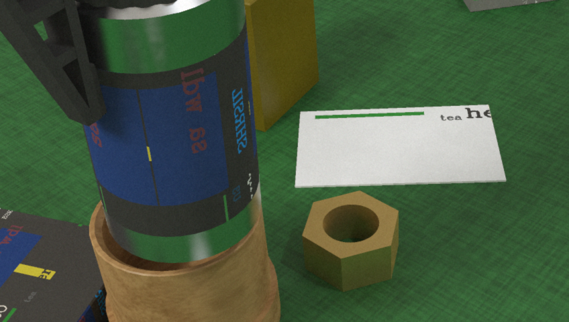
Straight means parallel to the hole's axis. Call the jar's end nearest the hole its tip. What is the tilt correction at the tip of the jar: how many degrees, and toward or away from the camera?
2° toward the camera
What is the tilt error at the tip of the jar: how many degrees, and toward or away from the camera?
2° away from the camera
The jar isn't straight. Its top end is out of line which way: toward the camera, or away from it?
toward
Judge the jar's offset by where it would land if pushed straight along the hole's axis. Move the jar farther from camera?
Yes
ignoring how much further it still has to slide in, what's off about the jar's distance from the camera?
it's too close
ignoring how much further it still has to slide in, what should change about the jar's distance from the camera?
make it farther
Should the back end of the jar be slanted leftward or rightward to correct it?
It should be slanted leftward.
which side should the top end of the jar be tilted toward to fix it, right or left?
left
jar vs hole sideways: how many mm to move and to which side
3 mm, left
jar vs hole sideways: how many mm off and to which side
3 mm, right
